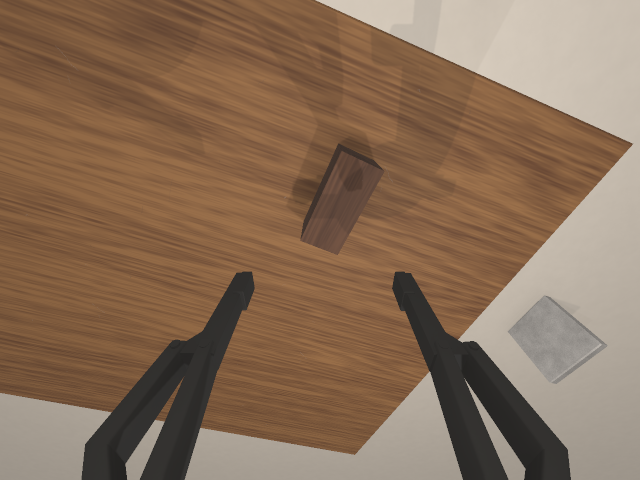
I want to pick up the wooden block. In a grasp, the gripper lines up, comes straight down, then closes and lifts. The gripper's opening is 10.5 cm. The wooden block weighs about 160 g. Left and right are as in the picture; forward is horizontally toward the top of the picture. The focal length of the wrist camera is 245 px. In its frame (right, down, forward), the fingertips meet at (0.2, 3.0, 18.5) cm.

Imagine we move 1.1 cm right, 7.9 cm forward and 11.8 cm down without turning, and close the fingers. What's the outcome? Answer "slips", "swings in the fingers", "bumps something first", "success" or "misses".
slips
